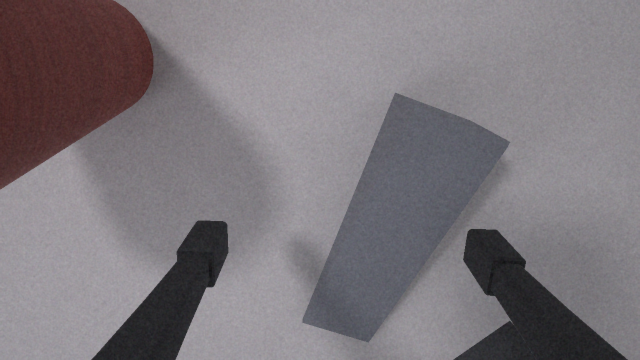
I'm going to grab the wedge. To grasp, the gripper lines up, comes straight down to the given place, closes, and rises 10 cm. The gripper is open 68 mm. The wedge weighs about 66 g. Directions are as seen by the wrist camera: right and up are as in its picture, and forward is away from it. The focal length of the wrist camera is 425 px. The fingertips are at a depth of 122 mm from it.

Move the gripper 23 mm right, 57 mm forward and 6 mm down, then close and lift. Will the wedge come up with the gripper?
Yes

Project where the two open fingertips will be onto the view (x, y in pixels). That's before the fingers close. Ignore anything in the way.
[311, 233] and [472, 238]

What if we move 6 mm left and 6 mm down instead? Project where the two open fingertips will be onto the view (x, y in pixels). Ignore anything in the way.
[206, 260] and [443, 267]

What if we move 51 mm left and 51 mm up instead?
[50, 59] and [288, 67]

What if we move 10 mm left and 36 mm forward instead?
[222, 224] and [406, 230]

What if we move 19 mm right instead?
[293, 238] and [529, 245]
